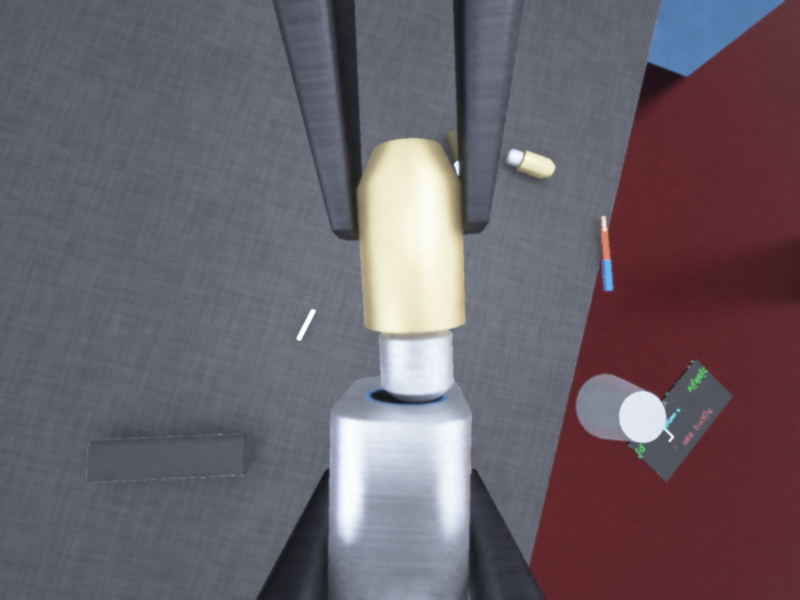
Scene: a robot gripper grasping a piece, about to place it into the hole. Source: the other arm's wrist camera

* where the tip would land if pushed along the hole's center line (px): (417, 396)

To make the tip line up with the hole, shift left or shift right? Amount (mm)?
2 mm left
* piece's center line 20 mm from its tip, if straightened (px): (419, 291)
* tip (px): (417, 392)
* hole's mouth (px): (406, 395)
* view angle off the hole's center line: 77.0 degrees
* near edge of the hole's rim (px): (405, 404)
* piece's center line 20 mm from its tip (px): (413, 292)

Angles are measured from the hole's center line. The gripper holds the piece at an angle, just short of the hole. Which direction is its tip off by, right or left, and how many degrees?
Right, 3.5 degrees

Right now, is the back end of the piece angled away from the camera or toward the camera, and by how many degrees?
Toward the camera, 6.9 degrees

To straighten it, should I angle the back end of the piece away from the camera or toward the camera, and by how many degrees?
Away from the camera, 6.9 degrees
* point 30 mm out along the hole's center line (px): (409, 245)
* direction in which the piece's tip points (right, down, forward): [0.05, 0.99, 0.12]
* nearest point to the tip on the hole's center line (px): (406, 391)
